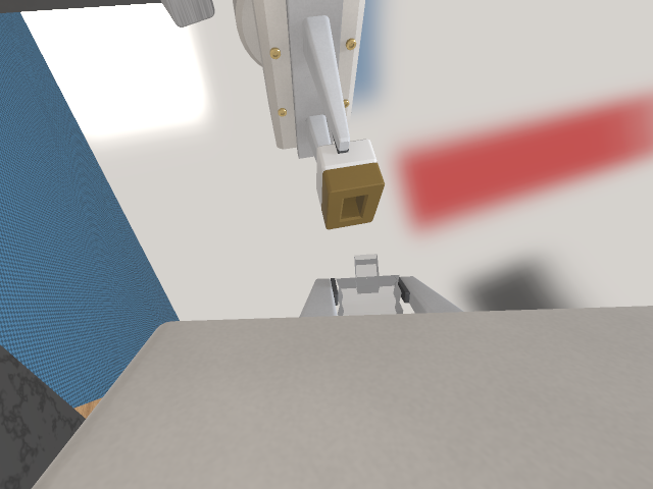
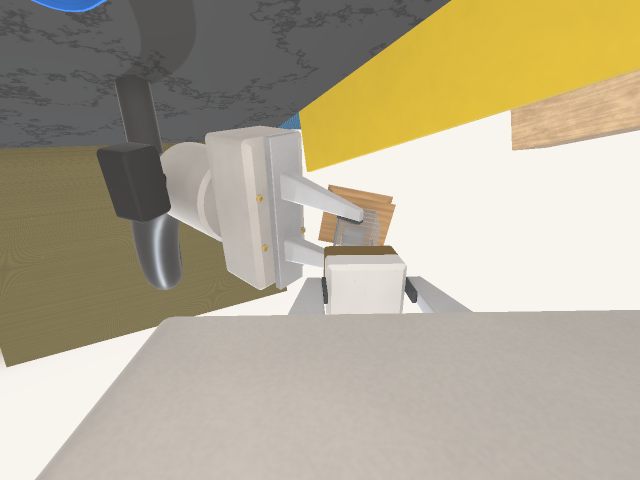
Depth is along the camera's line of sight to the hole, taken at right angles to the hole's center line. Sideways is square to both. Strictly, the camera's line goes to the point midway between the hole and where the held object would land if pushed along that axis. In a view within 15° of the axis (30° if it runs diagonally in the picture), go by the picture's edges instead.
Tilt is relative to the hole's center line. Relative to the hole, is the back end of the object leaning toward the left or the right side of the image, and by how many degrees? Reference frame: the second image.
Toward the right side, 10 degrees
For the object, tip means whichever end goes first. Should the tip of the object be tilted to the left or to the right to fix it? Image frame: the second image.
The tip should be tilted to the right.
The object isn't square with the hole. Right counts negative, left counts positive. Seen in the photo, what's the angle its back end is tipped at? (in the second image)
-10°
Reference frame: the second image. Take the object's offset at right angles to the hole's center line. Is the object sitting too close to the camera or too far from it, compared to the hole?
Too far
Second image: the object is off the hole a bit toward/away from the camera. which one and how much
away, 1.0 mm
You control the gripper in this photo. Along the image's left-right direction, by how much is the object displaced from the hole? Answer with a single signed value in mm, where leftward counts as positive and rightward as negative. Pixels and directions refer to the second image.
-2.4 mm
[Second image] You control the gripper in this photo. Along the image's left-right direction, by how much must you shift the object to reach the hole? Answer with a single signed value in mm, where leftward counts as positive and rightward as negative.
+2.4 mm
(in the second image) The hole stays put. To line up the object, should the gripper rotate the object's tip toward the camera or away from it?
Rotate the tip 6° toward the camera.
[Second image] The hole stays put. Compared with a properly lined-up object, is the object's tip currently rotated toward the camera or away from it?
The tip is rotated 6° away from the camera.
